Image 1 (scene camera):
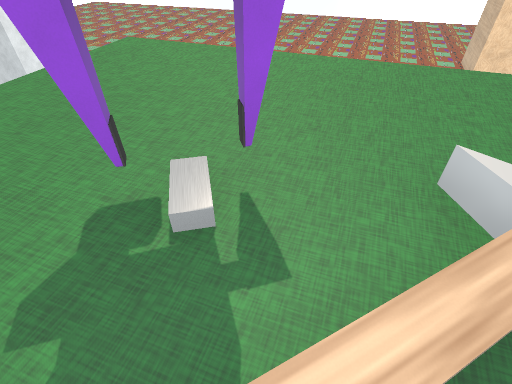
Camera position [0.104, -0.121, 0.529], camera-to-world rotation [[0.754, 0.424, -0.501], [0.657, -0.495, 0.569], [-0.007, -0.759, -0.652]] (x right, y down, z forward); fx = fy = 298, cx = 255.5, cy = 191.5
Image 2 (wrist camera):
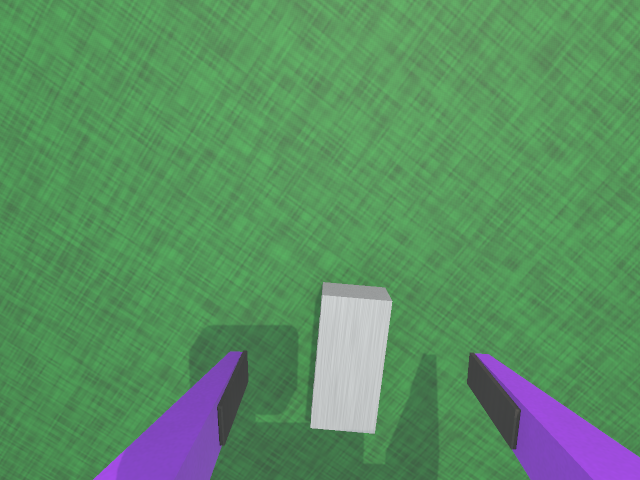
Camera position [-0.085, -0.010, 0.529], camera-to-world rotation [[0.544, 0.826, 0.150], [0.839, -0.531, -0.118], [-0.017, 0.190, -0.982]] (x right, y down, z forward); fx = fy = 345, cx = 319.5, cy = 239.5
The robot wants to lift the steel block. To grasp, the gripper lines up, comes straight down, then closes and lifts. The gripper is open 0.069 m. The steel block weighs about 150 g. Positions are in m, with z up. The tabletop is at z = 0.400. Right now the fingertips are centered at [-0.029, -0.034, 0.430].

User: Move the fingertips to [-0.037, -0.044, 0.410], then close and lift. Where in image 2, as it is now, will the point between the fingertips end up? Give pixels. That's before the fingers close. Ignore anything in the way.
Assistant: [319, 333]

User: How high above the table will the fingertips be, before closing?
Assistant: 0.010 m

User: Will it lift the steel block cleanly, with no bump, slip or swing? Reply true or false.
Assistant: true

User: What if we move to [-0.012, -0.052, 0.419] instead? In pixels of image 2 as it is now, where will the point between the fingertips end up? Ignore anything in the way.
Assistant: [337, 410]
